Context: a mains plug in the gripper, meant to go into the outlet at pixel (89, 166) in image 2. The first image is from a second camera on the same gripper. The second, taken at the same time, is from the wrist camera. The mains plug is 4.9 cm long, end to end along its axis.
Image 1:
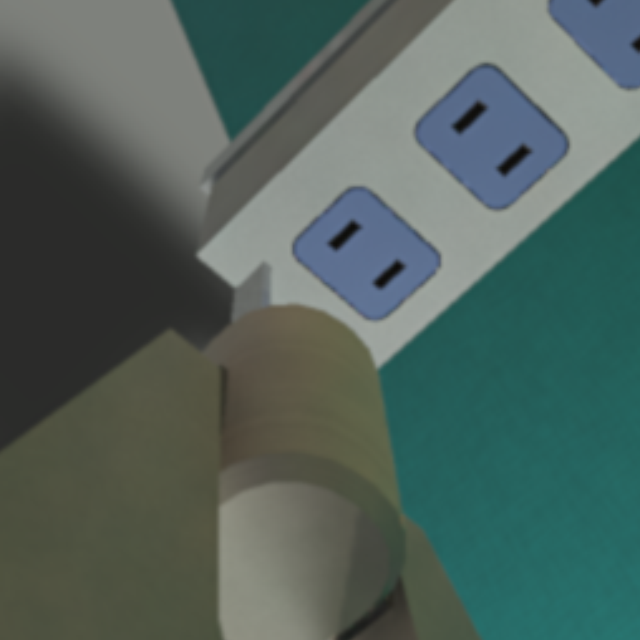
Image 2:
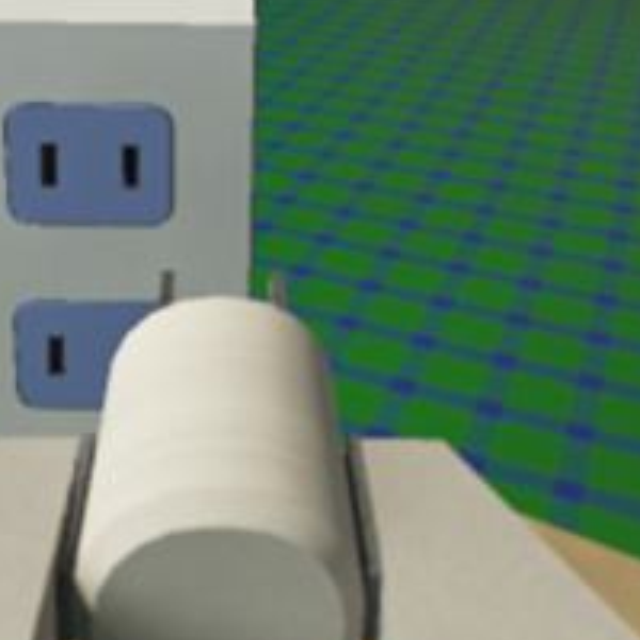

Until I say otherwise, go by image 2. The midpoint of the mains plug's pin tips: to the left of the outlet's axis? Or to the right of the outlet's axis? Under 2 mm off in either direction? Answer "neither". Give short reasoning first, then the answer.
Tip at [222, 293], outlet at [89, 166]
Gap along the axis ≈ 40.2 mm
Pushed straight in, it lands at [224, 156]
Its miss has a component of 131.1 px to the right
Scale that way ≈ 6.46 px/mm
Offset = 131.1 / 6.46 = 20.3 mm
So: Right
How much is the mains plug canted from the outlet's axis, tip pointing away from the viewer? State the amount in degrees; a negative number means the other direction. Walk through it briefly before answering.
Tip at [222, 293]
30 mm back along its center line: [220, 466]
If it were straight, that would be at [220, 466]
The difference has a component of 0.0 px away from the viewer
At about 9.16 px/mm, that's 0.0 / 9.16 = 0.0 mm
Its rear end leans asin(0.0 / 30) = 0° that way
So: 0
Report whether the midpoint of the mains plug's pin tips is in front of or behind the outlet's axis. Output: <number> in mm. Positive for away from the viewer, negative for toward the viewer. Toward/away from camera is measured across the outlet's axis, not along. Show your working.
Image 2: tip at [222, 293], outlet at [89, 166]
Image 1: tip at [284, 302], outlet at [366, 255]
Let g be the gap along the axis, d the offset away from image 2's camera, and s the offset to the right in image 2
s ≈ 20.3 mm
In image 2 it looks 10.1 mm out along the axis: 0.43 g + 0.89 d - 0.13 s = 10.1
In image 1 it looks 4.6 mm out along the axis: 0.47 g - 0.39 d - 0.79 s = 4.6
Solving: g = 39.8 mm, d = -4.9 mm
So: -4.9
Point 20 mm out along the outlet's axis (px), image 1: [377, 307]
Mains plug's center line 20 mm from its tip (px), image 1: [284, 384]
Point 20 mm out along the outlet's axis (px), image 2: [71, 226]
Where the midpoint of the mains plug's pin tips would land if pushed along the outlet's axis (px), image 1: [285, 195]
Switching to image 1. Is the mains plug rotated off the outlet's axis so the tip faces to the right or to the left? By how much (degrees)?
0 deg
